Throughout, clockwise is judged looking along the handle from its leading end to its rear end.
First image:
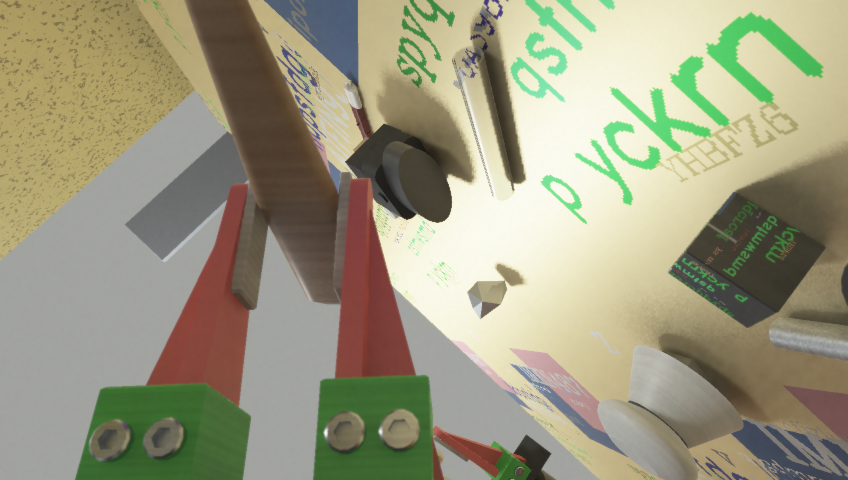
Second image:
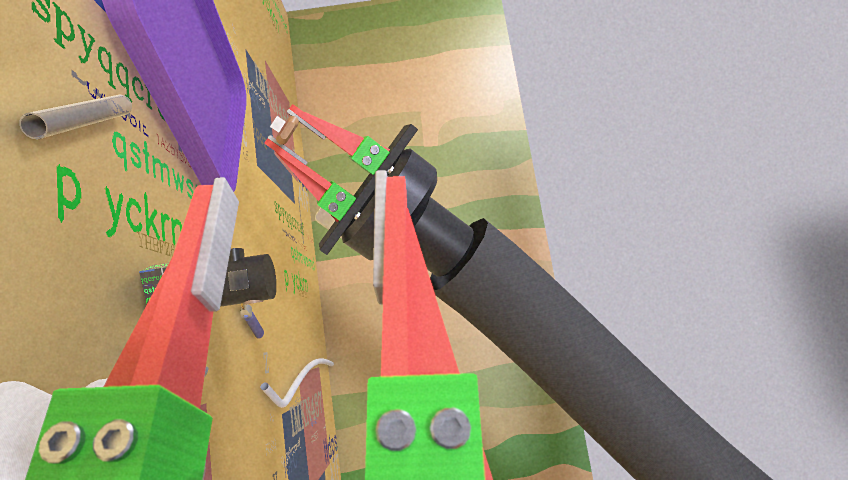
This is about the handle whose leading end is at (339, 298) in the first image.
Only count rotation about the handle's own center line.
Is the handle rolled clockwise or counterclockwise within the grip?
counterclockwise
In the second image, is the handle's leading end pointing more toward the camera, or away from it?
toward
